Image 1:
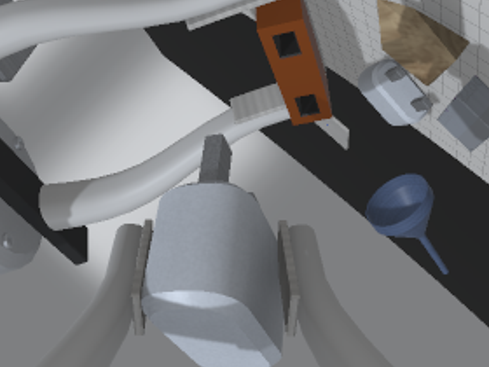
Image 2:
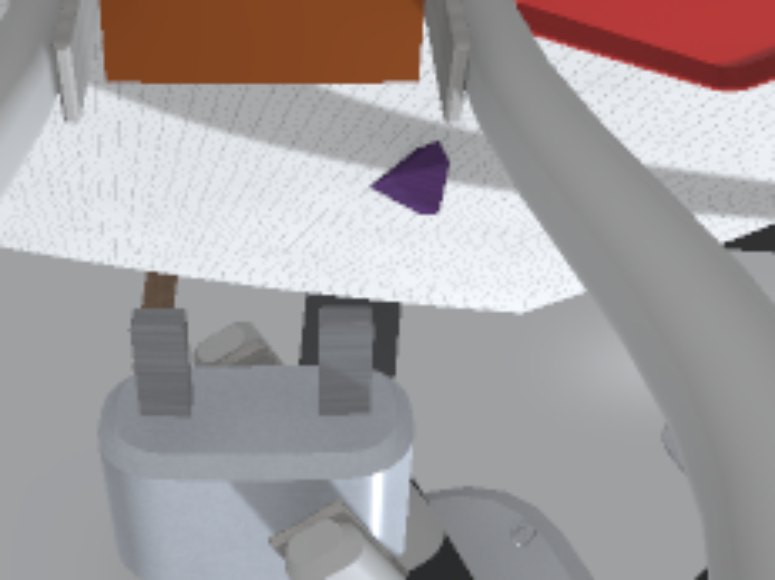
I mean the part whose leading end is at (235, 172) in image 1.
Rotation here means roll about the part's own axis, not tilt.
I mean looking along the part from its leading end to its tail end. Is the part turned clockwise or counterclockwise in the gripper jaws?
Clockwise
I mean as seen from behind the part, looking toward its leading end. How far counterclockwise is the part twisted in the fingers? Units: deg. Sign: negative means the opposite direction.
20
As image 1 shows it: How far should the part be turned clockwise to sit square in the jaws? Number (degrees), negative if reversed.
20
